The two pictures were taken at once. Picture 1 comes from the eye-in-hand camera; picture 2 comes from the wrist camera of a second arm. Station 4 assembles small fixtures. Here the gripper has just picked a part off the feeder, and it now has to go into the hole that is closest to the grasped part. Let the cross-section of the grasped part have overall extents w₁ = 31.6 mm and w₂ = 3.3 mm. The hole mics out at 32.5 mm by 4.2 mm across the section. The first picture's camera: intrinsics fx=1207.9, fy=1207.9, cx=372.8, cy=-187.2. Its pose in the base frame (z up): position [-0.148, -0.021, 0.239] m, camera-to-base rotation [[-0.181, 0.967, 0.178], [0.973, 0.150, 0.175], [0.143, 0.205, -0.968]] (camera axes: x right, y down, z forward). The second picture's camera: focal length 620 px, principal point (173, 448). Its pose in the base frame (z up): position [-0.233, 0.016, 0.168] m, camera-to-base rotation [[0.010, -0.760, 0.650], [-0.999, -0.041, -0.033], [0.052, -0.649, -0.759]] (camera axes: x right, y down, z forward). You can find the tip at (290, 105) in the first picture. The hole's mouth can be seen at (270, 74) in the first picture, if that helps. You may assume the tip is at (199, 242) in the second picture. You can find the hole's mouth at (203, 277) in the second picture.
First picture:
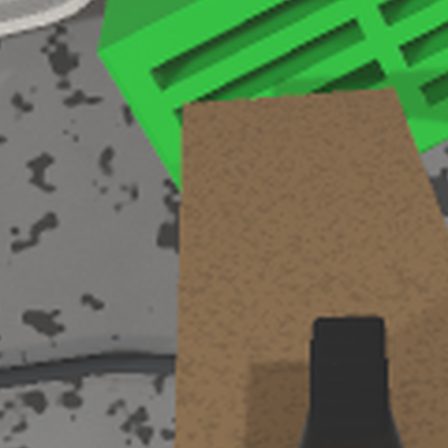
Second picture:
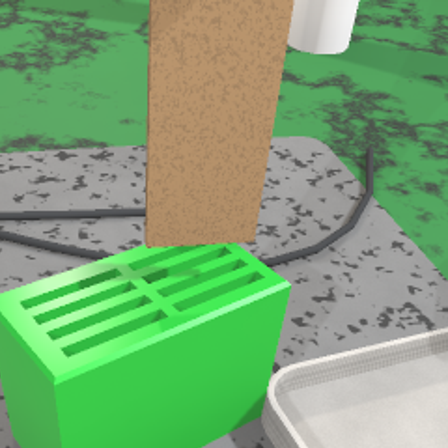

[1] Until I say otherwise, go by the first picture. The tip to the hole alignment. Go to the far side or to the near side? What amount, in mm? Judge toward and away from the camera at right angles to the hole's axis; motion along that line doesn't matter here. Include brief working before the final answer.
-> The first picture: tip at (290, 105), hole at (270, 74)
The second picture: tip at (199, 242), hole at (203, 277)
Let g be the gap along the axis, d the offset away from the first picture's camera, and s the offset to the right in the first picture
s ≈ 2.3 mm
In the first picture it looks 4.9 mm out along the axis: 0.41 g + 0.91 d - 0.01 s = 4.9
In the second picture it looks 9.6 mm out along the axis: 0.83 g + 0.51 d - 0.21 s = 9.6
Solving: g = 12.2 mm, d = -0.1 mm
Final answer: far side, 0.1 mm

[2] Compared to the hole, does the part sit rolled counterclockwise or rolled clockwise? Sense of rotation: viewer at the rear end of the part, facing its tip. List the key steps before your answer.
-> Across its tip, its midline runs from (183, 113) to (394, 97)
Matched to the hole, that would run from (195, 154) to (384, 56)
So it's rolled about 25° clockwise
Final answer: clockwise

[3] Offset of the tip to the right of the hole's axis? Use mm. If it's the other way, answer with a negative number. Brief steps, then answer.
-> Tip at (290, 105), hole at (270, 74)
Gap along the axis ≈ 12.2 mm
Pushed straight in, it lands at (284, 71)
Its miss has a component of 14.5 px right
Scale that way ≈ 6.33 px/mm
Offset = 14.5 / 6.33 = 2.3 mm
Final answer: 2.3

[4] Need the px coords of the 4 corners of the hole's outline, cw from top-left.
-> (172, 111), (355, 16), (366, 38), (184, 132)

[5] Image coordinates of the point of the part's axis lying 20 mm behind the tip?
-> (301, 171)

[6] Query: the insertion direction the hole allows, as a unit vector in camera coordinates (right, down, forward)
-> [-0.14, -0.21, 0.97]

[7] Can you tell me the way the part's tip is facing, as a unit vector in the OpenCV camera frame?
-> [-0.14, -0.21, 0.97]

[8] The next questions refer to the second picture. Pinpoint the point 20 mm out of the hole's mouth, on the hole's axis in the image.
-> (209, 215)

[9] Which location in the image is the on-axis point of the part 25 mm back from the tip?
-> (208, 154)

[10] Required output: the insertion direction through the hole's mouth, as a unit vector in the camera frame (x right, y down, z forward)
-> [-0.05, 0.65, 0.76]

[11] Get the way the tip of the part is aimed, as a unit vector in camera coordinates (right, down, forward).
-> [-0.05, 0.65, 0.76]

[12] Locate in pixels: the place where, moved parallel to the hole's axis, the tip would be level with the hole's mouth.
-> (196, 278)
